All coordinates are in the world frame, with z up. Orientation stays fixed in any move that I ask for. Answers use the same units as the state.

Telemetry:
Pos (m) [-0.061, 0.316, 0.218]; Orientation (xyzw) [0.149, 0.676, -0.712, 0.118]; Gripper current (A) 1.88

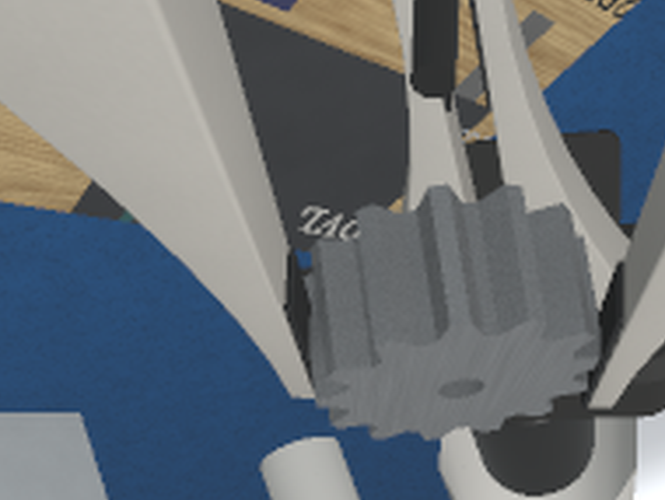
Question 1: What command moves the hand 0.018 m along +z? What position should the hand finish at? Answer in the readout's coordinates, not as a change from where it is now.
[-0.061, 0.316, 0.236]
